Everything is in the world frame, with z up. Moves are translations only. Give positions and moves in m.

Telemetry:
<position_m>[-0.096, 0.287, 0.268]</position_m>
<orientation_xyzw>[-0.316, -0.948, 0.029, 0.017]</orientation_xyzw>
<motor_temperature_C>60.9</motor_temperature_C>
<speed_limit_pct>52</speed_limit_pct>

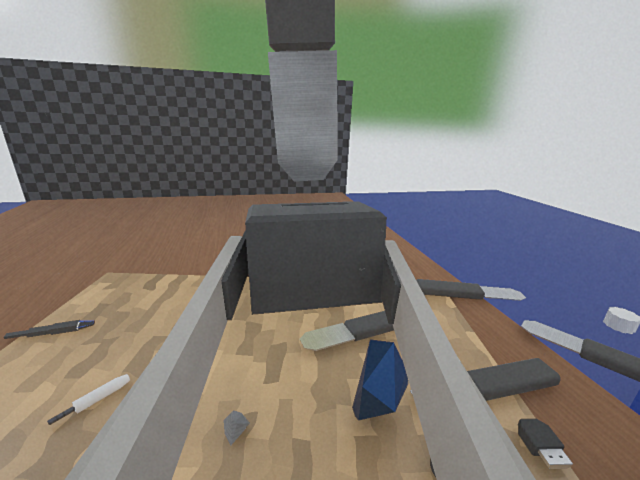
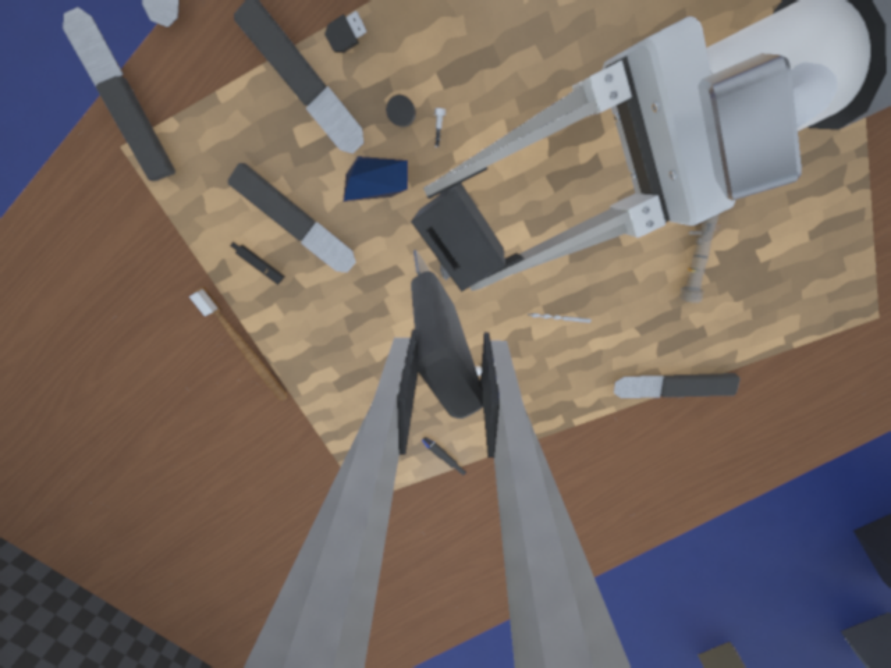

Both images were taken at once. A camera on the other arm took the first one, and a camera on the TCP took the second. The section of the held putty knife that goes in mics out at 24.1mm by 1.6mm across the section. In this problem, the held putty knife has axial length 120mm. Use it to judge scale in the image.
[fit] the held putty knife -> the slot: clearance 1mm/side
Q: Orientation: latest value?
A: [-0.316, -0.948, 0.029, 0.017]
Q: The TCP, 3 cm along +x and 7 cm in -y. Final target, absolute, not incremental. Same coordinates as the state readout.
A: [-0.066, 0.217, 0.268]
